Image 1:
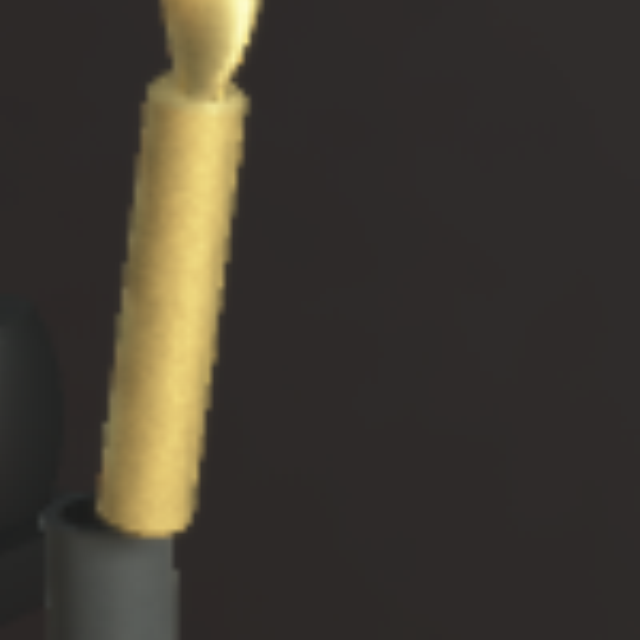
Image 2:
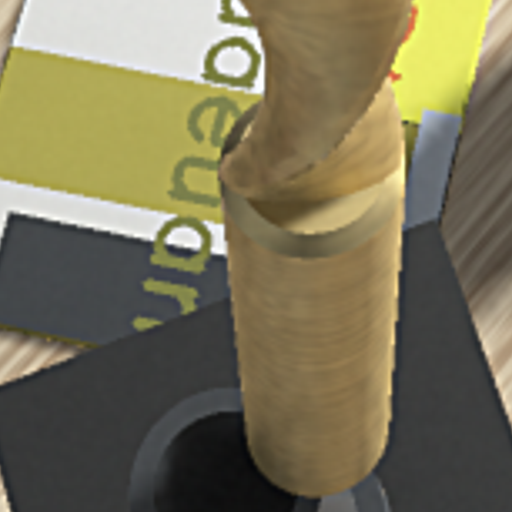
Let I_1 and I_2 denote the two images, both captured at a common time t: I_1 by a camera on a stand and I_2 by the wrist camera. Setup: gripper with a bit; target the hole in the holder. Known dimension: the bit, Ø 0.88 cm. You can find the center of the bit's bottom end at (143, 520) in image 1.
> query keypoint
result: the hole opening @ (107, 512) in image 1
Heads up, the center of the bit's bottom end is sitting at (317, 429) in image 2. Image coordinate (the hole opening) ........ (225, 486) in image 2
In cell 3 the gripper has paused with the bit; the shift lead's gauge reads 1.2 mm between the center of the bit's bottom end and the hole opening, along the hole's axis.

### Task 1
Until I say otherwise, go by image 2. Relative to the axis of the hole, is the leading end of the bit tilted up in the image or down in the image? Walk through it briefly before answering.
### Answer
Leading end at (317, 429)
50 mm back along its center line: (310, 95)
If it were straight, that would be at (190, 249)
The difference has a component of 157.5 px up in the image
At about 22.87 px/mm, that's 157.5 / 22.87 = 6.9 mm
Its rear end leans asin(6.9 / 50) = 8° that way, so its leading end points down in the image
Answer: down

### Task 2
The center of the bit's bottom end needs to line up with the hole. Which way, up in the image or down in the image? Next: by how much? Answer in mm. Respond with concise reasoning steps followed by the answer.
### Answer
Leading end at (317, 429), hole at (225, 486)
Gap along the axis ≈ 1.2 mm
Pushed straight in, it lands at (319, 432)
Its miss has a component of 53.9 px up in the image
Scale that way ≈ 16.63 px/mm
Offset = 53.9 / 16.63 = 3.2 mm
Answer: down, 3.2 mm

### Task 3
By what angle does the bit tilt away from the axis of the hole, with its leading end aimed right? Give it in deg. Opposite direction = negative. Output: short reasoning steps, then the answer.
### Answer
Leading end at (317, 429)
50 mm back along its center line: (310, 95)
If it were straight, that would be at (190, 249)
The difference has a component of 108.9 px right
At about 23.17 px/mm, that's 108.9 / 23.17 = 4.7 mm
Its rear end leans asin(4.7 / 50) = 5° that way, so its leading end points left
Answer: -5
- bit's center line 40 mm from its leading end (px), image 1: (194, 112)
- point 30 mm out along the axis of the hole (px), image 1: (97, 201)
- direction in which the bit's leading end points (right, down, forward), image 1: [-0.15, 0.88, 0.45]
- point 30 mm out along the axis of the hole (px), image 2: (139, 408)
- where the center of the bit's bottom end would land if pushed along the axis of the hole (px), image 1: (144, 533)
